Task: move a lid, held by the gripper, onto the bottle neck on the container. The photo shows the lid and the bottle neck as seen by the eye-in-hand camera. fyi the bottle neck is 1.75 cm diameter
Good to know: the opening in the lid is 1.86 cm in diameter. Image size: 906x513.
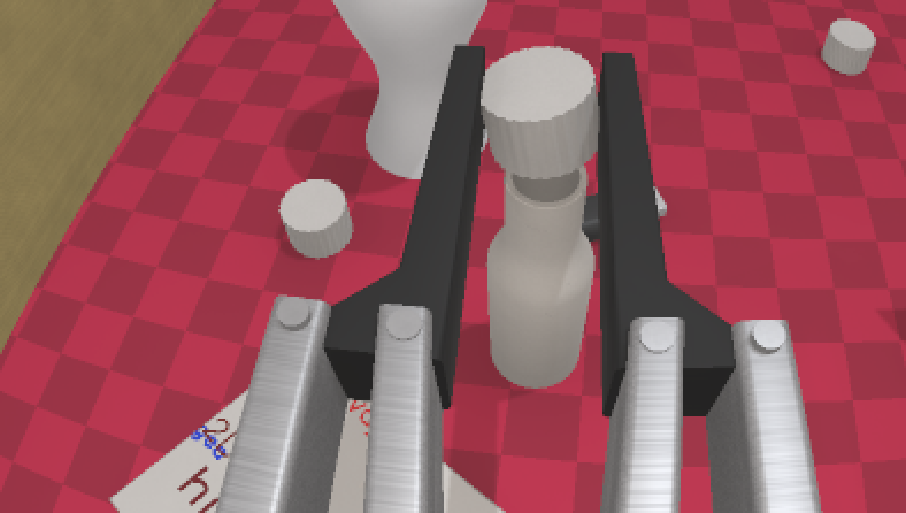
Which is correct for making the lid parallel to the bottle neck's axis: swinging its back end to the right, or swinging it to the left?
right
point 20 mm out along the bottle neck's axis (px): (550, 106)
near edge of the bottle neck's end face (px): (544, 208)
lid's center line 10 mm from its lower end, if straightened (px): (547, 102)
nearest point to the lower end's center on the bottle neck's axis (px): (548, 139)
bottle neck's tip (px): (546, 175)
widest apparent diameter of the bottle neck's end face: 83 px
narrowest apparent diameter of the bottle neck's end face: 63 px
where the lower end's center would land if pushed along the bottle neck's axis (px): (543, 175)
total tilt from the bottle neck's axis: 10.1°
